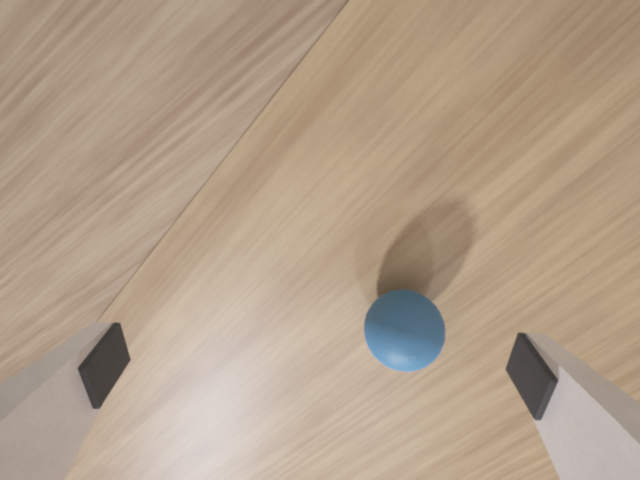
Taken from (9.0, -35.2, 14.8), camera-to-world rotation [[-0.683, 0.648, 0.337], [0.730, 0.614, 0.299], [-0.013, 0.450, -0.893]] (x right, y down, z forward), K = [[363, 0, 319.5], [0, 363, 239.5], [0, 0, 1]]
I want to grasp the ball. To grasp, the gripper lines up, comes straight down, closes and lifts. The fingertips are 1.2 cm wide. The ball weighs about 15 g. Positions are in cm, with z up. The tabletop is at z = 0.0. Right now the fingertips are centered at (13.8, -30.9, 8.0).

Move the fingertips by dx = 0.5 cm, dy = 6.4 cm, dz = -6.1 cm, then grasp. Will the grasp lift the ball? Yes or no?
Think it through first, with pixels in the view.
Open fingertips: (311, 328) and (520, 334)
Their height above the table: 1.9 cm
Way in: clear.
The fingers overlap it by 1.7 cm from their tips.
Width at the pads: 3.5 cm
Once gripped, the pads press on it about 10° from head-on.
Weight: about 15 g
Center of mass: (403, 329), 0.1 cm horizontally from the middle of where it's gripped
The pads can hold that.
Answer: Yes
